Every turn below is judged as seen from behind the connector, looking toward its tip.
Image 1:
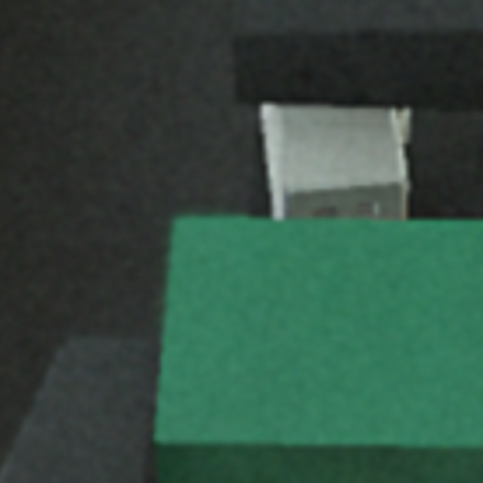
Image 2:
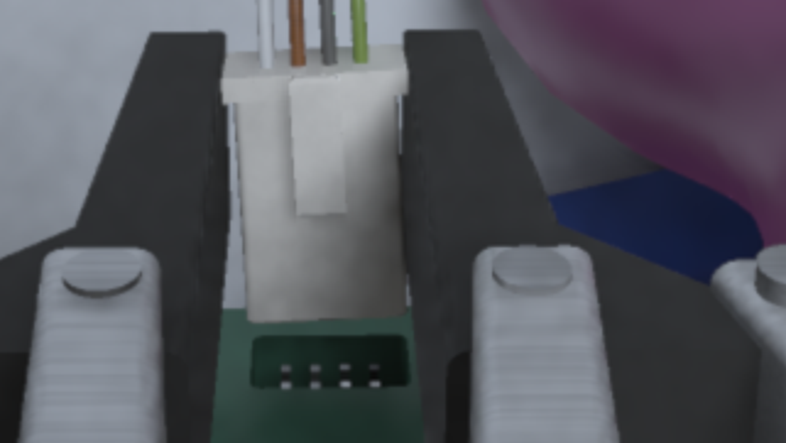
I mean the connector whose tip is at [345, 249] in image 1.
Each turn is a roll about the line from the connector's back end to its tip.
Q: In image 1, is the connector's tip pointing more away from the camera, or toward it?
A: toward
